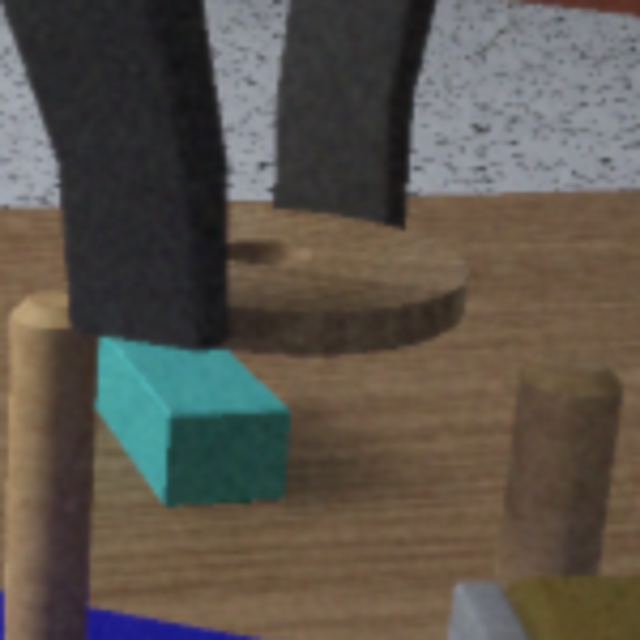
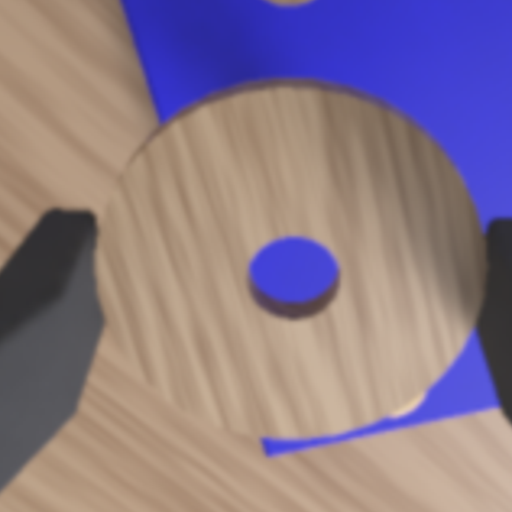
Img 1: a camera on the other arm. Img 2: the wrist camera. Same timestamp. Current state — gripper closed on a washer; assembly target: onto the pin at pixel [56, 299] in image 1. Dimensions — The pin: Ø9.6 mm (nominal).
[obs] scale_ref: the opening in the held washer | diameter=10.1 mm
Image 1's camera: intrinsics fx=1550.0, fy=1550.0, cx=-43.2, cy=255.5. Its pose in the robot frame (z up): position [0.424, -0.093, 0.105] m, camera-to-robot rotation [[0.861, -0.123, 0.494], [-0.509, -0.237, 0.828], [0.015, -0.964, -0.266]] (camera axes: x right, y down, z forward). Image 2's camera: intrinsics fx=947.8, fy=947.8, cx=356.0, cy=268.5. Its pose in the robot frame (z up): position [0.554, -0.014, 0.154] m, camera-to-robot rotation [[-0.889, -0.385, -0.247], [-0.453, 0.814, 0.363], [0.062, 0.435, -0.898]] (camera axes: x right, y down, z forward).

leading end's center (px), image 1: [260, 292]
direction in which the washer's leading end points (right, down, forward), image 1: [-0.01, 0.96, 0.27]
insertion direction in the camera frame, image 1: [-0.01, 0.96, 0.27]
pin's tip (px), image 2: [390, 392]
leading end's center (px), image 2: [293, 261]
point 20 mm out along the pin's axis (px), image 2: [409, 499]
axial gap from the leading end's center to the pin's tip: 1.3 mm
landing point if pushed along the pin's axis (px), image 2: [293, 256]
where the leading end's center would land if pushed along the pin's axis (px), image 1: [259, 303]
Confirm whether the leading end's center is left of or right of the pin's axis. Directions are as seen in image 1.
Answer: right
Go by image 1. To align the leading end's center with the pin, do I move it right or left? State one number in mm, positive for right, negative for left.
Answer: -21.6
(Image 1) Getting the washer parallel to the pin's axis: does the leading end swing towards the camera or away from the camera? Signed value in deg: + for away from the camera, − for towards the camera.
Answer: 0
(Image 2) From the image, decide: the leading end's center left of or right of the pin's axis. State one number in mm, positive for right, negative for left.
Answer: -9.7
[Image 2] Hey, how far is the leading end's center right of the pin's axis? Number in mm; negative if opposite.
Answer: -9.7
